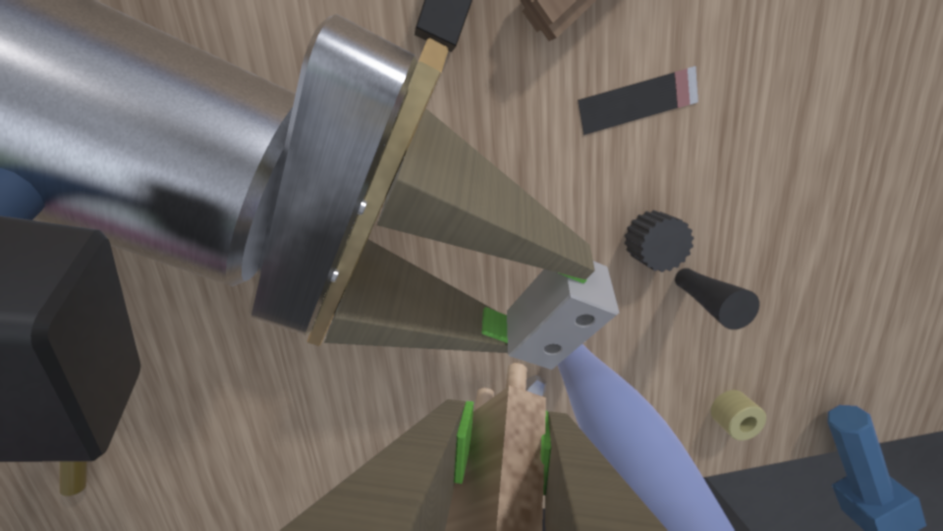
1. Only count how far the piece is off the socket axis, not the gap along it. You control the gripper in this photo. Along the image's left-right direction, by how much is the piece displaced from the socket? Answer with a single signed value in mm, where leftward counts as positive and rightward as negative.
+23.5 mm
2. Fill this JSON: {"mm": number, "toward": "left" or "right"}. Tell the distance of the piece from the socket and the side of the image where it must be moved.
{"mm": 23.5, "toward": "right"}
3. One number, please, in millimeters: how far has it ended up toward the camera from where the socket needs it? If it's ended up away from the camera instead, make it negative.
+19.5 mm
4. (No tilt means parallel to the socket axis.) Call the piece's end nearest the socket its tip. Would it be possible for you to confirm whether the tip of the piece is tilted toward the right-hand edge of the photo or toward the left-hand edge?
It is tilted toward the right-hand edge.
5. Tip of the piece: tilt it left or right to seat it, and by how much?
Left by 7°
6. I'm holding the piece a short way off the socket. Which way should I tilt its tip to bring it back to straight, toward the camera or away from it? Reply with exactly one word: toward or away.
away
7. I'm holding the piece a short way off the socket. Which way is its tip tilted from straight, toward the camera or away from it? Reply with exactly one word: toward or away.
toward
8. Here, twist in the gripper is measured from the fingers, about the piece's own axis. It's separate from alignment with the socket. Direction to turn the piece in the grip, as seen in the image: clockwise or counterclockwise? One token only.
counterclockwise
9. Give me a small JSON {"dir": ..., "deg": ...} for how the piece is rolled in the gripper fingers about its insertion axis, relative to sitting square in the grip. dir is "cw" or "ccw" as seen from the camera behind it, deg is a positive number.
{"dir": "cw", "deg": 26}
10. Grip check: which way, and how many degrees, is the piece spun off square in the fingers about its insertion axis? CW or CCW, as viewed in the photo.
CW 26°
